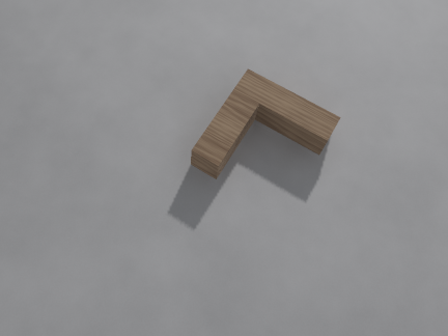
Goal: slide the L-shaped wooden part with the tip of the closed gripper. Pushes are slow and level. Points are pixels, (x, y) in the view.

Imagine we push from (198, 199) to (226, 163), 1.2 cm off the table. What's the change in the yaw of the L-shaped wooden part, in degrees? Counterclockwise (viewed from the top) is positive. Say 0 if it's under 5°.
0
